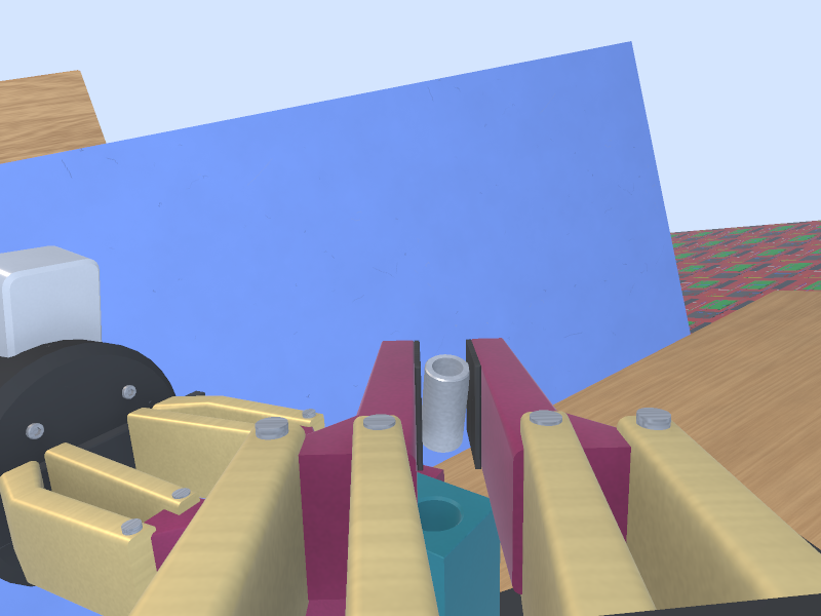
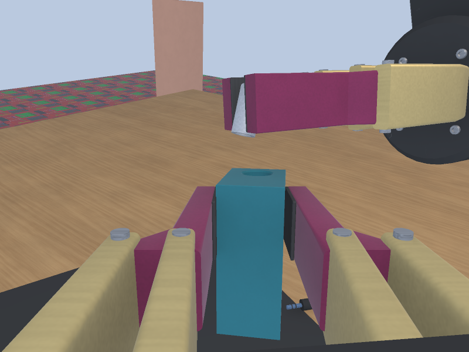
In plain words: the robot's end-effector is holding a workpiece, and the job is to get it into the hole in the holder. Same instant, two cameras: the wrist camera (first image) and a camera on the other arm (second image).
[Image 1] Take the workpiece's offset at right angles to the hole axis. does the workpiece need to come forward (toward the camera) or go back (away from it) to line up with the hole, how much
forward, 5.9 mm

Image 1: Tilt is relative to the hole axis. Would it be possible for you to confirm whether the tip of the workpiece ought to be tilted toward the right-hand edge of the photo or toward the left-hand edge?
It ought to be tilted toward the right-hand edge.

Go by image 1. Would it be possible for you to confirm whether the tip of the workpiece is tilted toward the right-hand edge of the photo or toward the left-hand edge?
It is tilted toward the left-hand edge.

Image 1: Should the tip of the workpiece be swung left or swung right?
It should be swung right.

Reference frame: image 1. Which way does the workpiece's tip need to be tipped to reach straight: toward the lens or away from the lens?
Toward the lens, by 15°.

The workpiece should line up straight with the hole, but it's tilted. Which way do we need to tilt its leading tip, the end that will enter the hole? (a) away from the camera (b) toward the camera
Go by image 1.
b

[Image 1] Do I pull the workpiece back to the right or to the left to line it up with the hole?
left

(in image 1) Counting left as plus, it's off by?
-2.0 mm

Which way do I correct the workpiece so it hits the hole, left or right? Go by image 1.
left
